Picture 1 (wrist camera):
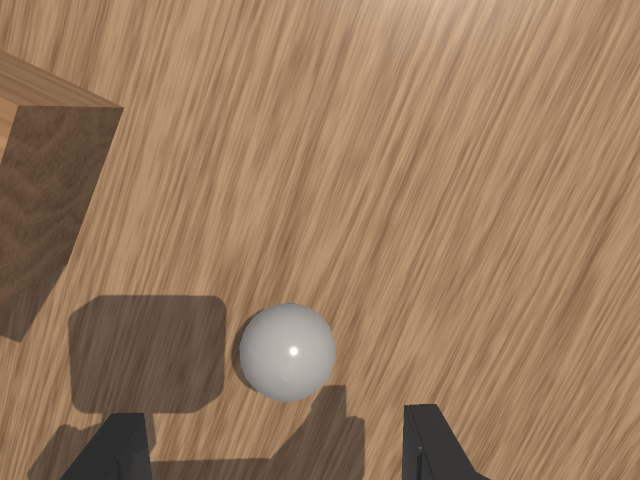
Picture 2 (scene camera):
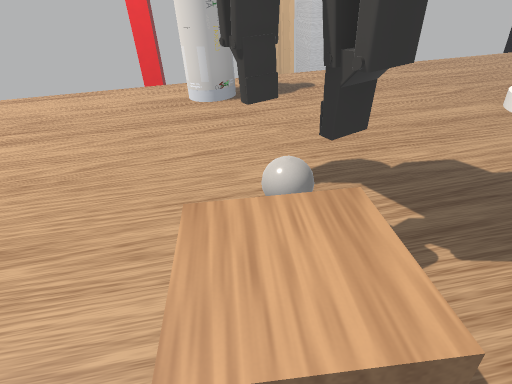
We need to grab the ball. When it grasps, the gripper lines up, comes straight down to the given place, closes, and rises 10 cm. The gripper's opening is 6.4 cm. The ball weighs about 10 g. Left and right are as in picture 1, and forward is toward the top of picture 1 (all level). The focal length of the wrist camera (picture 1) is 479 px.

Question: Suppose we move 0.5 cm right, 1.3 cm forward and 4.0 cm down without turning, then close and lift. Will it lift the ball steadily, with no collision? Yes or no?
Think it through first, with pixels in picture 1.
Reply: Open fingertips: [200, 333] and [396, 328]
Their height above the table: 1.9 cm
Way in: clear.
The fingers overlap it by 1.3 cm from their tips.
Width at the pads: 3.0 cm
Once gripped, the pads press on it about 10° from head-on.
Weight: about 10 g
Center of mass: [287, 351], 0.6 cm horizontally from the middle of where it's gripped
The pads can hold that.
Answer: Yes
